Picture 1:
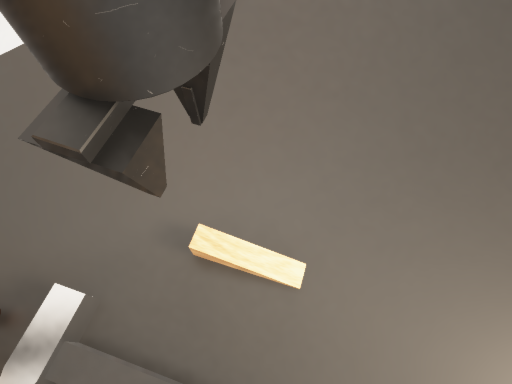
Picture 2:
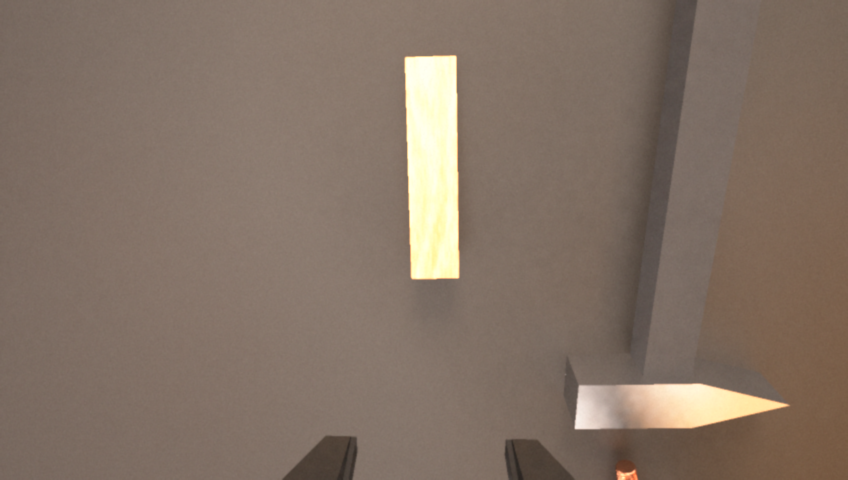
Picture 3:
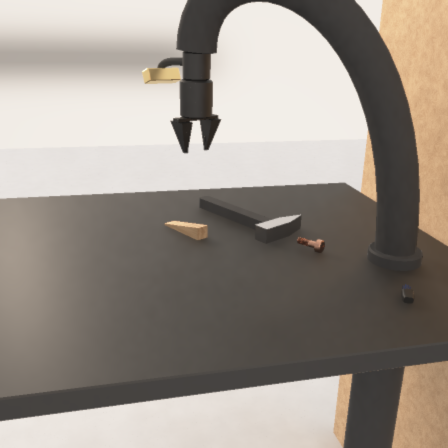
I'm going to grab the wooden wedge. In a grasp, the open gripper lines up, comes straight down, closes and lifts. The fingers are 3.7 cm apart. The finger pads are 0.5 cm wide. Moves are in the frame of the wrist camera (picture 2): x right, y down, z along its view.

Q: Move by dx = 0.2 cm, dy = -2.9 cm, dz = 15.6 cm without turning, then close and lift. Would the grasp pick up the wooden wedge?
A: No

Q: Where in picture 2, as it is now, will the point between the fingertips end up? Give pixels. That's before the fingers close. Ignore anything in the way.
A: [430, 282]

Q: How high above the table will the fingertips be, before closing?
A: 0.3 cm

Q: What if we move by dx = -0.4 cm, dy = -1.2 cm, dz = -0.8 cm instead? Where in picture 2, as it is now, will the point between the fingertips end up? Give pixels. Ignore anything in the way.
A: [416, 406]

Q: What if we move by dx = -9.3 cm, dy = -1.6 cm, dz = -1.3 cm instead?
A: [19, 396]

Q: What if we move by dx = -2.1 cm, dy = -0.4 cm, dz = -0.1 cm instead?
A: [346, 432]

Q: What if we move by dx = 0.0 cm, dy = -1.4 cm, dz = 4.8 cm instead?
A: [429, 349]

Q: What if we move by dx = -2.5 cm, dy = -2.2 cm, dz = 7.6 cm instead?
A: [363, 315]

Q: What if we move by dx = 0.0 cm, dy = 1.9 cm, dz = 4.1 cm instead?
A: [429, 455]
